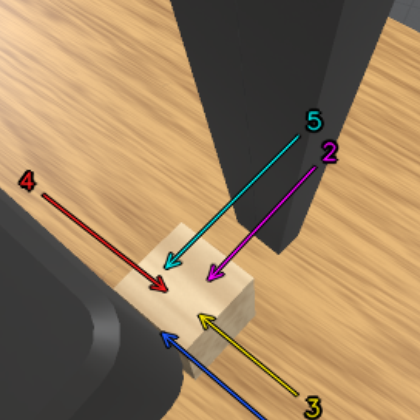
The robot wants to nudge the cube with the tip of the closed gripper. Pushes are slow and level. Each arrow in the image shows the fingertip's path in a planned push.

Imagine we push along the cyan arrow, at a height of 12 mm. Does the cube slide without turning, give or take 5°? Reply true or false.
false
